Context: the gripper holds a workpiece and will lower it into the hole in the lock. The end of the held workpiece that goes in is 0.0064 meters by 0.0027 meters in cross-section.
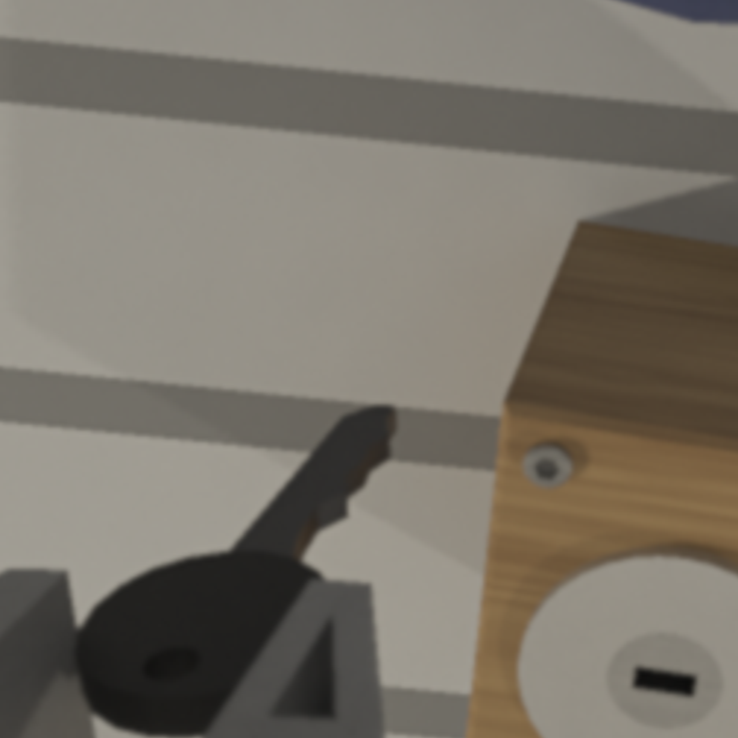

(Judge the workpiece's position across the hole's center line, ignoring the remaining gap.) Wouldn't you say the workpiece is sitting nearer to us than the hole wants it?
Yes
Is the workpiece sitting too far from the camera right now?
No
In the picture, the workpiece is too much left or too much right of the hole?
Too much left
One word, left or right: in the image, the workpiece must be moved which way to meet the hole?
right
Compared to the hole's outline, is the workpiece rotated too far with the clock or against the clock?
against
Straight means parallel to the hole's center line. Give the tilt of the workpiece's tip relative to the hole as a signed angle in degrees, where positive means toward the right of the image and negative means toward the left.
+6°
